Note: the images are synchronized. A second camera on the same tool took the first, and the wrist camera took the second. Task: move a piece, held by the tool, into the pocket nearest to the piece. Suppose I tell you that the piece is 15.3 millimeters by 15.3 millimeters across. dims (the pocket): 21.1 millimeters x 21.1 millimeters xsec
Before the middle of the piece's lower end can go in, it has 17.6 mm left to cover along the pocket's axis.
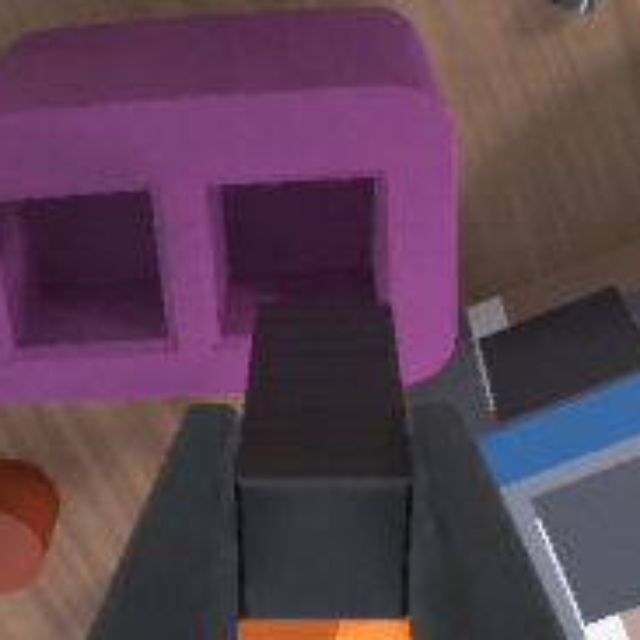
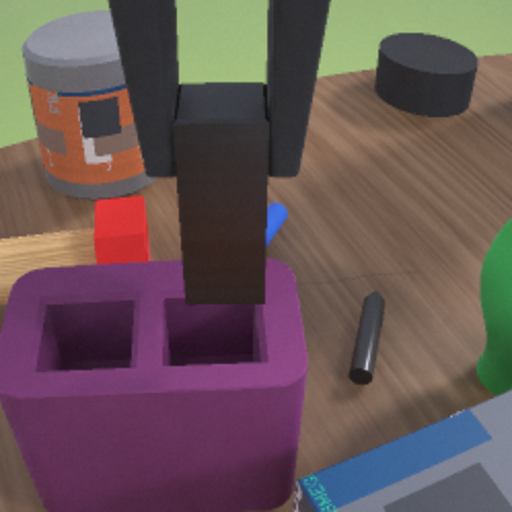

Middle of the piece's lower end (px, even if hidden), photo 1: (324, 361)
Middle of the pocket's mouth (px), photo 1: (294, 263)
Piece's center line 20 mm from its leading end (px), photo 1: (323, 445)
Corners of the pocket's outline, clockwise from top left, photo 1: (204, 190), (374, 181), (380, 333), (218, 341)
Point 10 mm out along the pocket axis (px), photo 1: (293, 295)
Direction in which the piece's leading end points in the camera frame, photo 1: [0.02, -0.49, 0.87]
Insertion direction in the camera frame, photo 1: [0.01, -0.52, 0.85]
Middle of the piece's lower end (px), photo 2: (225, 281)
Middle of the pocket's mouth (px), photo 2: (210, 324)
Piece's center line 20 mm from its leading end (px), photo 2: (223, 198)
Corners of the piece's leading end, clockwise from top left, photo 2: (192, 259), (259, 259), (261, 304), (188, 304)
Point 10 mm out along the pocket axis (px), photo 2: (208, 291)
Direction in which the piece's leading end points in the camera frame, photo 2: [0.01, 0.65, 0.76]
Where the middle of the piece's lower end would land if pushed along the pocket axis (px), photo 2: (226, 341)
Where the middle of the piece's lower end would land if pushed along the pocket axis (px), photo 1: (323, 299)

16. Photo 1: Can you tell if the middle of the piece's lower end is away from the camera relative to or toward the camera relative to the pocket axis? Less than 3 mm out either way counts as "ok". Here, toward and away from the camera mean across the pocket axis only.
Away

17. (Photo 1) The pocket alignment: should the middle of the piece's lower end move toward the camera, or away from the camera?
Toward

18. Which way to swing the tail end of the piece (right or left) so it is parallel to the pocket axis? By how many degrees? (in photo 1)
0°

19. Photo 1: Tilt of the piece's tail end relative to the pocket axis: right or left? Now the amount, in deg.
0°

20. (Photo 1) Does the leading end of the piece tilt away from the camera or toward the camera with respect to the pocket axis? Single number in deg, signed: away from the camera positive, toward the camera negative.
2

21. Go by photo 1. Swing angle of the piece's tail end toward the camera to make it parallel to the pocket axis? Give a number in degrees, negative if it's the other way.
-2

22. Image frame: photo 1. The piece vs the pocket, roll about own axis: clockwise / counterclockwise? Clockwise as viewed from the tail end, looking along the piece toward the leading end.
Clockwise

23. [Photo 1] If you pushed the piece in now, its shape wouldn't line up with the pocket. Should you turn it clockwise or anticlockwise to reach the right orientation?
Turn it anticlockwise.

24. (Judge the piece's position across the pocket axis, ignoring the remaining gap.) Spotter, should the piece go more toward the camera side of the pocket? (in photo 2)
No

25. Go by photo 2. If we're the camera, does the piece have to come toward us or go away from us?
away from us
